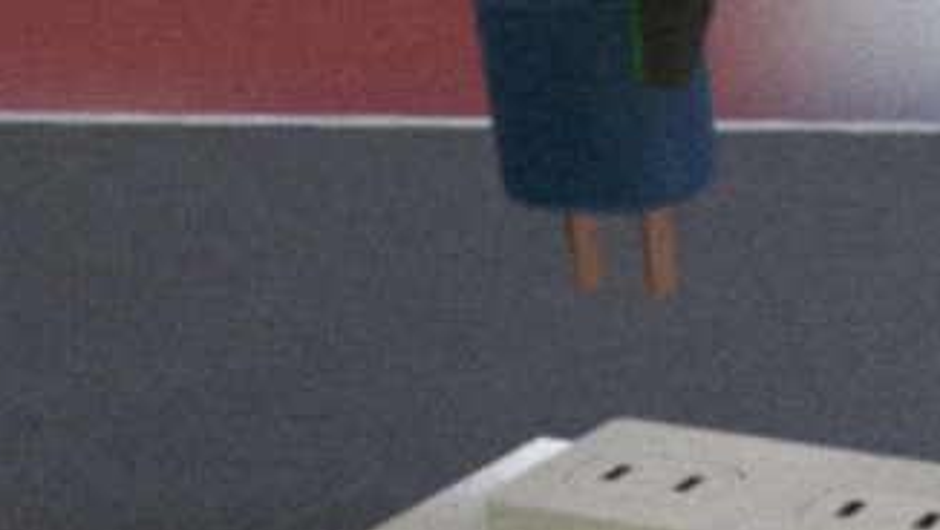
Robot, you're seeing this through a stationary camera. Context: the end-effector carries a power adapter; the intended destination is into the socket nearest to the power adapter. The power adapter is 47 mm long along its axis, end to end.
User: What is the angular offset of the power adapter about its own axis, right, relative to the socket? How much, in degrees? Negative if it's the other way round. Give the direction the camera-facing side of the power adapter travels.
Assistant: -1

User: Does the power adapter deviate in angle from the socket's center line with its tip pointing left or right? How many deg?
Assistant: 6° right

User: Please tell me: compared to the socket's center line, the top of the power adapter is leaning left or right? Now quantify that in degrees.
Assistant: 6° left

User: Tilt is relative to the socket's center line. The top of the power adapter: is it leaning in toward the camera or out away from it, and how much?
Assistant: In toward the camera, 5 degrees

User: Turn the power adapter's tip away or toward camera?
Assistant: toward

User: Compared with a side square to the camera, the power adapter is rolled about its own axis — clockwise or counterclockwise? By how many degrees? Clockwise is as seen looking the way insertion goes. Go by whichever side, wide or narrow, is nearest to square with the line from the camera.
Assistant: 31° clockwise

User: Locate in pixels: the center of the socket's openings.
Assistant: (652, 478)

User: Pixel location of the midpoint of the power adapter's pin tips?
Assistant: (626, 291)

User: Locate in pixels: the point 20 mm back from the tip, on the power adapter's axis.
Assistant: (608, 162)

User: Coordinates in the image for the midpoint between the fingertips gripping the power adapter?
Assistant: (585, 48)

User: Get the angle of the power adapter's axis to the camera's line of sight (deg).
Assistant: 71

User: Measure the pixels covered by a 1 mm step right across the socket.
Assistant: 6.4

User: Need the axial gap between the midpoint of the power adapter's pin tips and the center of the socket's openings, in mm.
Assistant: 29.9

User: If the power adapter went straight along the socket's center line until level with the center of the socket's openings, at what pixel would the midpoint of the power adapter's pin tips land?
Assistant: (632, 476)
